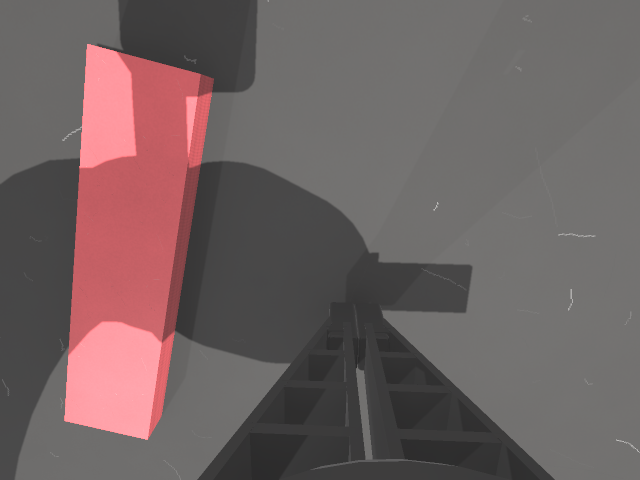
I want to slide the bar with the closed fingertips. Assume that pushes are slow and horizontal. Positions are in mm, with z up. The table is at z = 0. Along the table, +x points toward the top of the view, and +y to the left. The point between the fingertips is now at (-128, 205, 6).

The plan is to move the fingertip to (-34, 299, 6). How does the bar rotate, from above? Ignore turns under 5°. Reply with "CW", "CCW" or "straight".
CCW

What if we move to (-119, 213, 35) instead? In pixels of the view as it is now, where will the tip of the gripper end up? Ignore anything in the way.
(332, 336)

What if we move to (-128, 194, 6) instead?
(381, 318)
